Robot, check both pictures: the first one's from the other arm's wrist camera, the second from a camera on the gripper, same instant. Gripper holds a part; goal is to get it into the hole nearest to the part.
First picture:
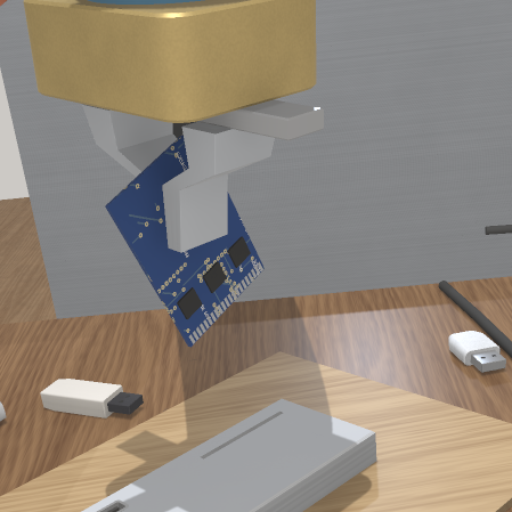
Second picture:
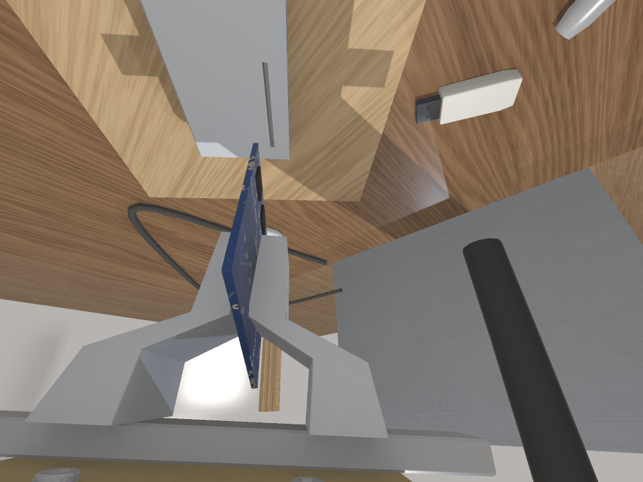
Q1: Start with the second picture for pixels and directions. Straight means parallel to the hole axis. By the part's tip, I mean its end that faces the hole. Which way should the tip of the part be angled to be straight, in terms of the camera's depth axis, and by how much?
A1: Toward the camera, 22.0°
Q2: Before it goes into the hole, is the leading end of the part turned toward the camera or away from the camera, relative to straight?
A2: away
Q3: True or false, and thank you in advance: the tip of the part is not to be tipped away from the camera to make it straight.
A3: True
